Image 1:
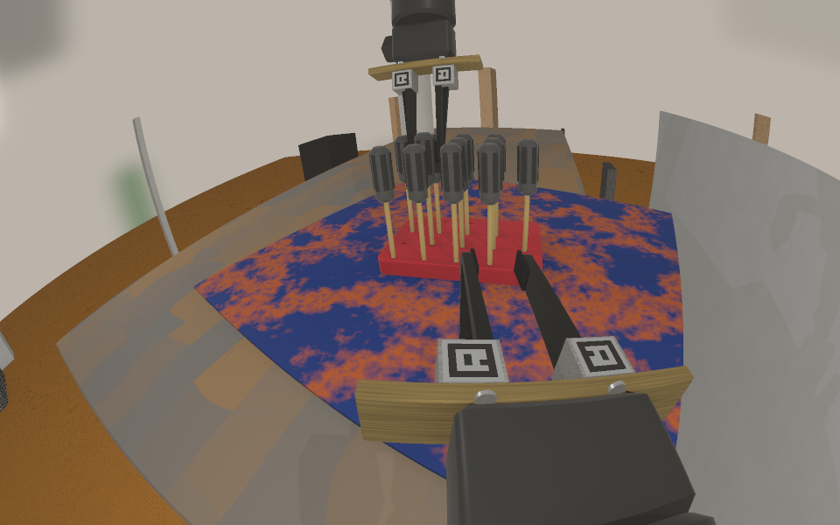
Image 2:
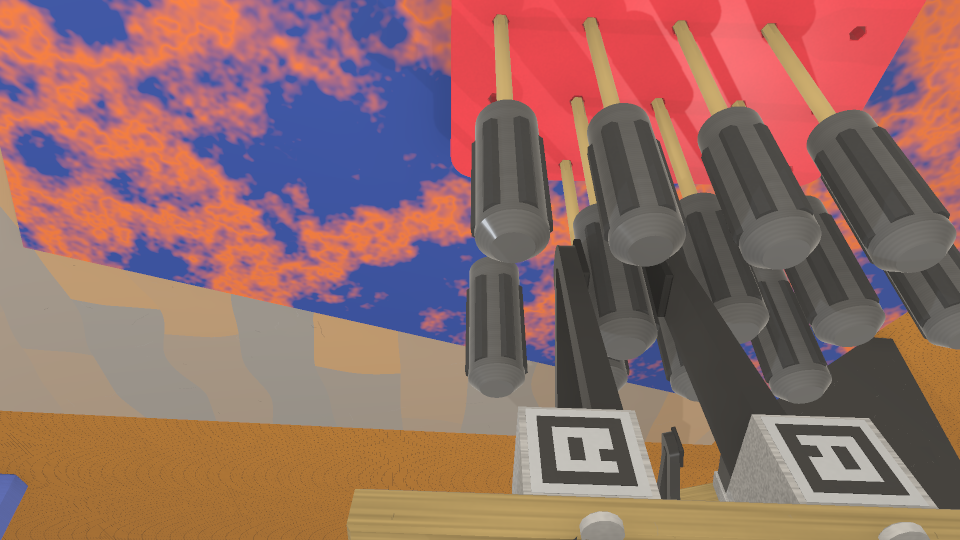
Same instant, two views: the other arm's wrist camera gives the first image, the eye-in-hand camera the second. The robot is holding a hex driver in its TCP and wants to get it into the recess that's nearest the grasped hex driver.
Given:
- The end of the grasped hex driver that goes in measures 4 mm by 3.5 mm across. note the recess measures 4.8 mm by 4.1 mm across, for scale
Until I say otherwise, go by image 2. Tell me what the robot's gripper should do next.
It's lined up and straight, so guide it straight in.
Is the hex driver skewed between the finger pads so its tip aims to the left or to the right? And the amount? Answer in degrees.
Left, 1.5 deg
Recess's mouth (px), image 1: [432, 244]
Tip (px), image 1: [432, 244]
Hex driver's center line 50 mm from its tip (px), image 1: [427, 188]
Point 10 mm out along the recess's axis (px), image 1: [431, 234]
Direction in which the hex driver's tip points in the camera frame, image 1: [0.08, 0.87, 0.49]
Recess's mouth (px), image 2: [577, 101]
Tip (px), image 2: [577, 101]
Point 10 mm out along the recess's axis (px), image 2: [580, 119]
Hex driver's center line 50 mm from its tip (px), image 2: [597, 206]
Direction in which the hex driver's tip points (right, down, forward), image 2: [0.00, -0.74, 0.67]
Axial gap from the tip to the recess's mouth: 0.2 mm
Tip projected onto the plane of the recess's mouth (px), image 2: [577, 101]
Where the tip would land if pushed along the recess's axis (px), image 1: [432, 244]
